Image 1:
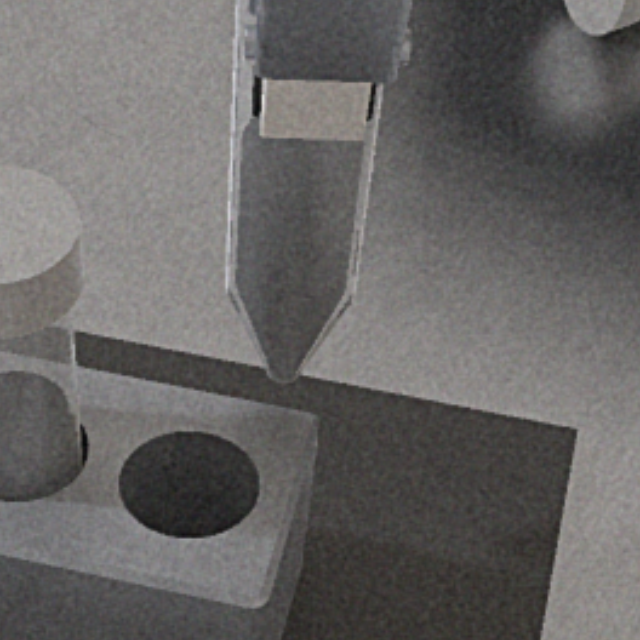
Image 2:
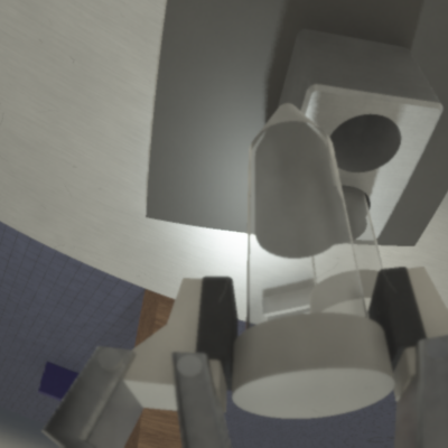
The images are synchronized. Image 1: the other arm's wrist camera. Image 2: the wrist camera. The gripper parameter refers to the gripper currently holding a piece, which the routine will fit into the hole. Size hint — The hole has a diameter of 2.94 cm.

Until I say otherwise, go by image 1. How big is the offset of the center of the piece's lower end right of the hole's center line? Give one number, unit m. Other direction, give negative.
0.0184
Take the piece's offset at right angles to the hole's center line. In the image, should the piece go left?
Yes
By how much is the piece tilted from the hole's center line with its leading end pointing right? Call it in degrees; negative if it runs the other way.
0
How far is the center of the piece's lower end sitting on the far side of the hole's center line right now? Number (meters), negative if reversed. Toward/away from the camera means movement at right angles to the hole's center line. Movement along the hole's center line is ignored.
0.0305
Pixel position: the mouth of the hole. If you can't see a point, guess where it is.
[189, 483]
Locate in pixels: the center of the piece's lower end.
[283, 372]
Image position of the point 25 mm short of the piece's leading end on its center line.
[291, 278]
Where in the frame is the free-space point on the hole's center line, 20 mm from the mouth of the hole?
[190, 412]
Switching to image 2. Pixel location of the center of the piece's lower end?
[287, 110]
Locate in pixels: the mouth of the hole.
[364, 144]
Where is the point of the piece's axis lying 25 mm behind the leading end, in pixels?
[291, 157]
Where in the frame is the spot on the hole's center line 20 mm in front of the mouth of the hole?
[375, 180]
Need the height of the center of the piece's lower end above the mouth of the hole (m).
0.0025
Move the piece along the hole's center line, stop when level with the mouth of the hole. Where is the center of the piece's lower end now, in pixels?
[286, 106]
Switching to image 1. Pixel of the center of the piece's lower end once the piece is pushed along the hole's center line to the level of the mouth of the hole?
[282, 381]
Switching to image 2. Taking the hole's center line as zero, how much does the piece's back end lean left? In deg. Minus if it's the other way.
0
